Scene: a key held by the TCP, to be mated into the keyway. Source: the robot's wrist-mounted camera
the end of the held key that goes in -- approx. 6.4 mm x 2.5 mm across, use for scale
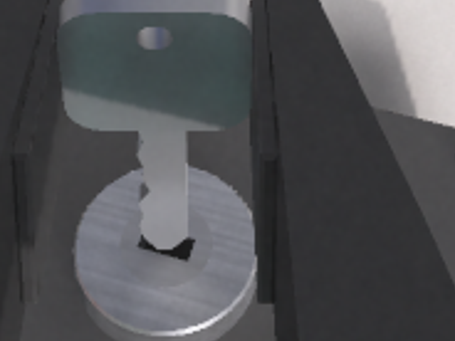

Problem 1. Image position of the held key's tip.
[164, 240]
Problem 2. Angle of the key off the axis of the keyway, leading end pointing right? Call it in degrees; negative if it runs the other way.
0
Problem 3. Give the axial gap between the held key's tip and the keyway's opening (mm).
1.8 mm
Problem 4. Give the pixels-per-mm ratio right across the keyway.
7.5
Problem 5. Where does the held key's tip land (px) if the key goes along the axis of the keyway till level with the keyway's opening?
[165, 247]
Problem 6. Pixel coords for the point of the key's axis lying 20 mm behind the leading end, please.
[160, 152]
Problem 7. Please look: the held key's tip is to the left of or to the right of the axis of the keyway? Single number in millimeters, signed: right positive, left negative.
-0.2
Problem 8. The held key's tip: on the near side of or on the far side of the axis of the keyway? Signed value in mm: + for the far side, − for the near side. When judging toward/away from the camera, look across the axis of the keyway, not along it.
-0.5
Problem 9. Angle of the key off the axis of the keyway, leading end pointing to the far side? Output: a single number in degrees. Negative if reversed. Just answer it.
0
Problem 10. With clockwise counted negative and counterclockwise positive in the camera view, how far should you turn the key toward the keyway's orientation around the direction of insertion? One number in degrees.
-17°
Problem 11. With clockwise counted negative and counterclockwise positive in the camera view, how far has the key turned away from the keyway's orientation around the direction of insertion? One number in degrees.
+17°
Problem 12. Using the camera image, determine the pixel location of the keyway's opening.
[166, 243]
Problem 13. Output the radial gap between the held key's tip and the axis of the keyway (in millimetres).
0.6 mm
